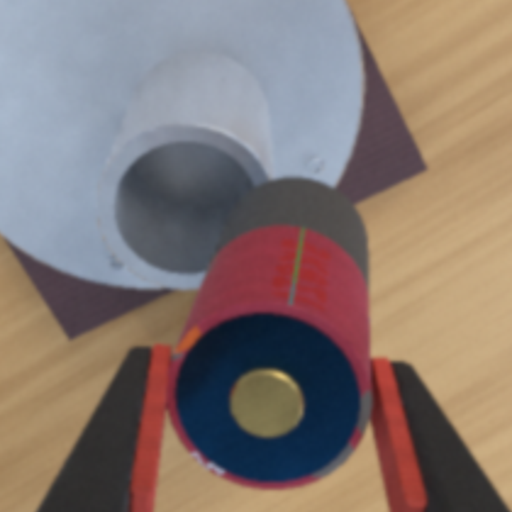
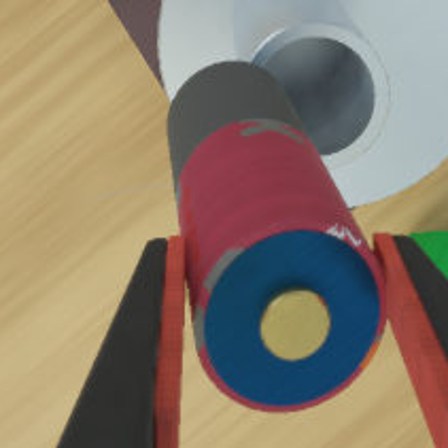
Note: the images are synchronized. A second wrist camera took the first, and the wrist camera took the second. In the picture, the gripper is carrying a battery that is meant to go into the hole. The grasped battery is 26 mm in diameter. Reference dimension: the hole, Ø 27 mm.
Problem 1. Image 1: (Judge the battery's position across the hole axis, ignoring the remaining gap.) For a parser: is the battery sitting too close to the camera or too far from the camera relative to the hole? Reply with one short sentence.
It is too far from the camera.
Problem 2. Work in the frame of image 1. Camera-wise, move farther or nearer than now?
Nearer
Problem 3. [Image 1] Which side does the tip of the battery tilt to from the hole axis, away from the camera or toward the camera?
Away
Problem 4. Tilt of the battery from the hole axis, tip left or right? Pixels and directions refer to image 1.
Right
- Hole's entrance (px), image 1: (186, 209)
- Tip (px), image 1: (295, 246)
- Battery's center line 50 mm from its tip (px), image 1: (267, 399)
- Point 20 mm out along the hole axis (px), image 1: (179, 257)
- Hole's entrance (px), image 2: (315, 96)
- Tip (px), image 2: (229, 121)
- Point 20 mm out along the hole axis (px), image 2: (333, 140)
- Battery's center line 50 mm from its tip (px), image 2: (293, 318)
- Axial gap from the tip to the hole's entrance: 12.2 mm
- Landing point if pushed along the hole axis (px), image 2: (227, 96)
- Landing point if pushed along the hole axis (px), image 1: (291, 217)
